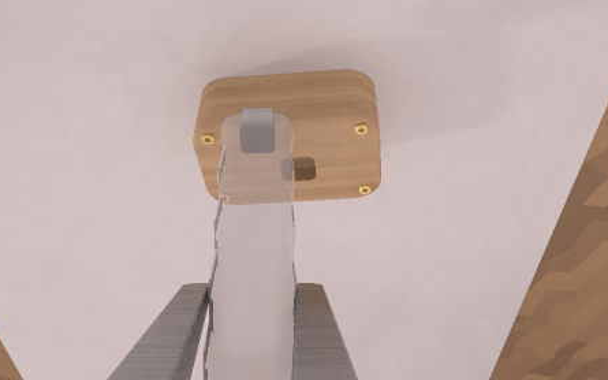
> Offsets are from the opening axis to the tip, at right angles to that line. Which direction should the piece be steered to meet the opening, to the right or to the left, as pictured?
It should be steered to the right.
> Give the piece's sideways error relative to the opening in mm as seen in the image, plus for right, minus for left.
-12.8 mm
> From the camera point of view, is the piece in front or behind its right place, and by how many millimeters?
In front, 23.9 mm
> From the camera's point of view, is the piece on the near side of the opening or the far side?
The near side.
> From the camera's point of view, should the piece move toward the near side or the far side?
Toward the far side.
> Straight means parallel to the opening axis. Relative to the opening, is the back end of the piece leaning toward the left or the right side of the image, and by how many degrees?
Toward the right side, 3 degrees
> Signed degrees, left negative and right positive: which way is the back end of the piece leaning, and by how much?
+3°
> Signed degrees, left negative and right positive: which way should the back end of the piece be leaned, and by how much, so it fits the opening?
-3°
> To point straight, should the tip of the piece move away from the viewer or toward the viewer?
away
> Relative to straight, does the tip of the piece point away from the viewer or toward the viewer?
toward
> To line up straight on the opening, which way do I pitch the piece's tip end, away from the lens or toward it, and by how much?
Away from the lens, 2°
